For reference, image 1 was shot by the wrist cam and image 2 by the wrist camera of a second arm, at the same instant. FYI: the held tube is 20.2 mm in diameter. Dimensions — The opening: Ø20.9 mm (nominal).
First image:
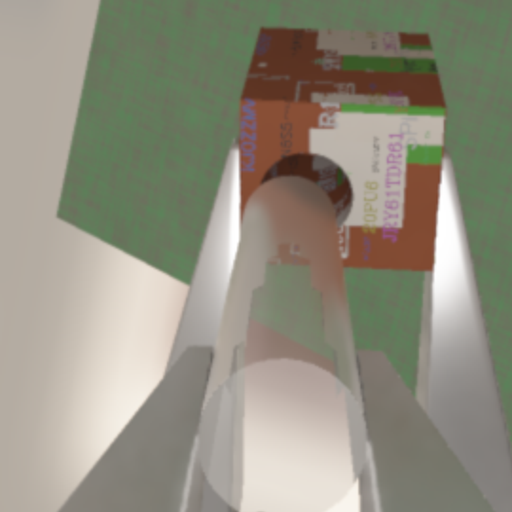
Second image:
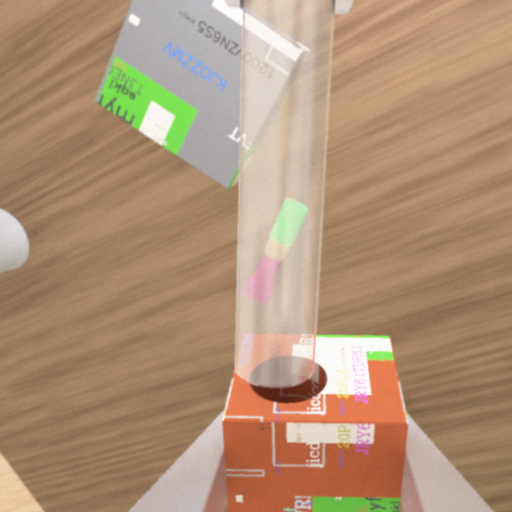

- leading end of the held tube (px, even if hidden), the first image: x=289, y=220
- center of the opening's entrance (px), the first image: x=305, y=196
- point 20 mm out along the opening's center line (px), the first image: x=302, y=237
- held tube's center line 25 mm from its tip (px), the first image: x=288, y=250
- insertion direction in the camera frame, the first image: [0.05, -0.29, 0.96]
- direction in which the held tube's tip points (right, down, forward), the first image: [0.00, -0.08, 1.00]
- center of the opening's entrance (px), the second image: x=288, y=377
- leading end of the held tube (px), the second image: x=274, y=372
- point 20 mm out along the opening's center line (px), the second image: x=287, y=312
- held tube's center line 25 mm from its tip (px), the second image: x=278, y=277
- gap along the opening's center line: 4.6 mm
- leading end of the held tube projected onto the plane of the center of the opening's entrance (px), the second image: x=275, y=386
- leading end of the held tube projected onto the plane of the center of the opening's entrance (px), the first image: x=290, y=211

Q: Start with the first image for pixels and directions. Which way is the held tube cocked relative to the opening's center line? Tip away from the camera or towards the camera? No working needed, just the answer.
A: away

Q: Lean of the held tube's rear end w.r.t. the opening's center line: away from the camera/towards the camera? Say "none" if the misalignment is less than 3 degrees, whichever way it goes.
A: towards

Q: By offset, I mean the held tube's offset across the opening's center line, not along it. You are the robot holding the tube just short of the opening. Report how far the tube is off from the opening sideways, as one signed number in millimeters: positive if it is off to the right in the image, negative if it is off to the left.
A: -3.0 mm

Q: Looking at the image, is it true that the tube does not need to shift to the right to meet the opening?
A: No

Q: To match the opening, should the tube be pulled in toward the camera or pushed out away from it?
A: Pulled in

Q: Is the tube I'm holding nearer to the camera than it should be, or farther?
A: It's farther than it should be.

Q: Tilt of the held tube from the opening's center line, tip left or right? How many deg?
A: 1 degree left

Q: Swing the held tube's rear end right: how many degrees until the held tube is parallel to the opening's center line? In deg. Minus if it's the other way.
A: -1

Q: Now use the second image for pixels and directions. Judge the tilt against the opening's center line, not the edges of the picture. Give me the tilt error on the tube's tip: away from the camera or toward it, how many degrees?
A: Toward the camera, 12°

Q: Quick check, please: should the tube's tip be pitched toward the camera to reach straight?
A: No

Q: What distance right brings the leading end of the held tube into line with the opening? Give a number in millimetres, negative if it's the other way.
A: 3.6
